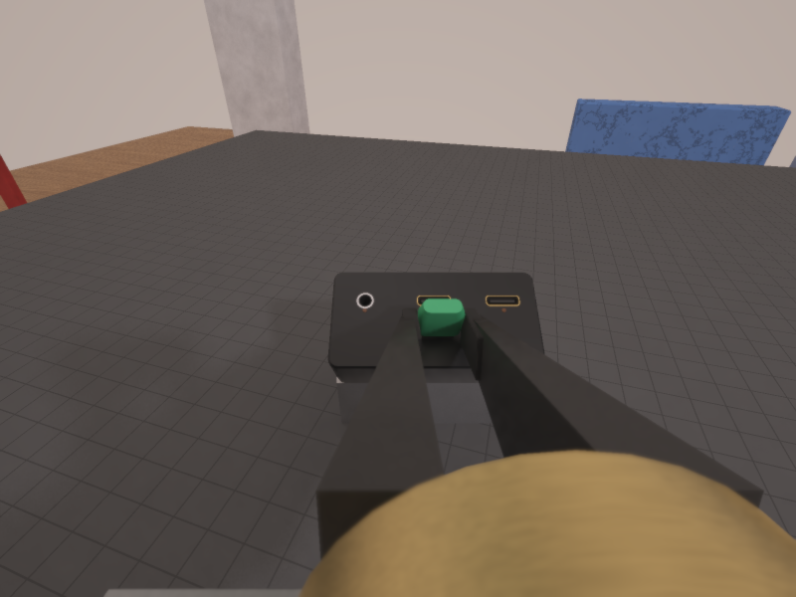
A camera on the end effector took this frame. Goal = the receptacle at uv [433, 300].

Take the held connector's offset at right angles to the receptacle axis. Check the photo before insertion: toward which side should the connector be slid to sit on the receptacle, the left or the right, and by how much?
The left, 5 mm
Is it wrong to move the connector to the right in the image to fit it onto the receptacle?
Yes
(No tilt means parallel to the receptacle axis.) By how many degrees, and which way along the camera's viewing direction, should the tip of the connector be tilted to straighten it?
8° away from the camera
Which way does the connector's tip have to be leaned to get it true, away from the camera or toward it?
Away
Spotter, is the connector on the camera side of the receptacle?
Yes
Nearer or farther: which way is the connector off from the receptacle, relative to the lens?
Nearer
